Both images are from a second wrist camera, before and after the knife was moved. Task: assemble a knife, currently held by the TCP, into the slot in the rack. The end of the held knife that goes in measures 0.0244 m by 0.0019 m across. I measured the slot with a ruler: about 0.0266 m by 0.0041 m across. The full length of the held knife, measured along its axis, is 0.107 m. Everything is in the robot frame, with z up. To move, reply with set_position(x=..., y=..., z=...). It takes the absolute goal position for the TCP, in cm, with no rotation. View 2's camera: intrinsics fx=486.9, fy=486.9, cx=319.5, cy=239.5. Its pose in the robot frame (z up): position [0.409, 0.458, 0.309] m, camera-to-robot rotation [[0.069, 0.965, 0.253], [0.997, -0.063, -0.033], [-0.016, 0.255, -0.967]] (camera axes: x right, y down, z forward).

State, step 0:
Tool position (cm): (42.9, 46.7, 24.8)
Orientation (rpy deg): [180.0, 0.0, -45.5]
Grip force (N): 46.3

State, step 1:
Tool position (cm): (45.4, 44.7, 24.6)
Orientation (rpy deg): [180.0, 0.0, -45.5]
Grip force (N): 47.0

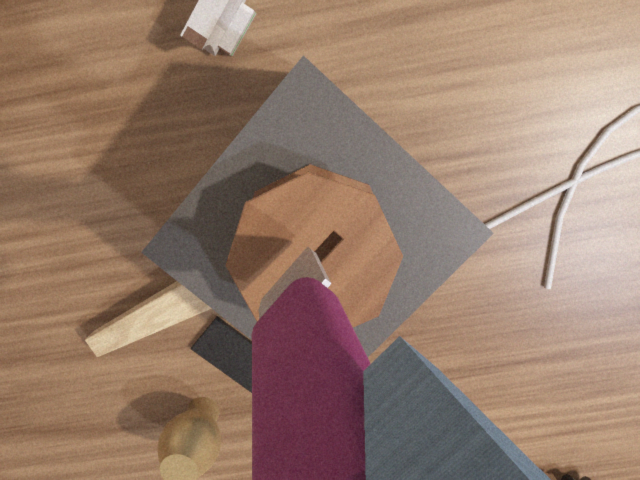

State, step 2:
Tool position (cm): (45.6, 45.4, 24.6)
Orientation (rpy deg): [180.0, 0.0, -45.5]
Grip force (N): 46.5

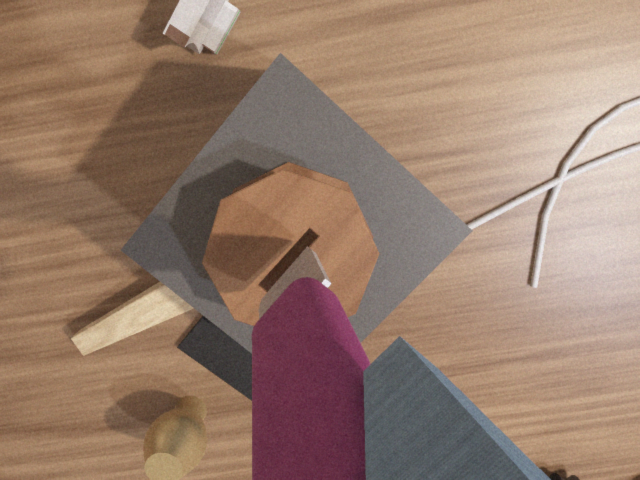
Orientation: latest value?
[180.0, 0.0, -45.5]
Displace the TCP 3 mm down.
set_position(x=45.6, y=45.4, z=24.3)
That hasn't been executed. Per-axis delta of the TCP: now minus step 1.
(0.2, 0.7, 0.0)
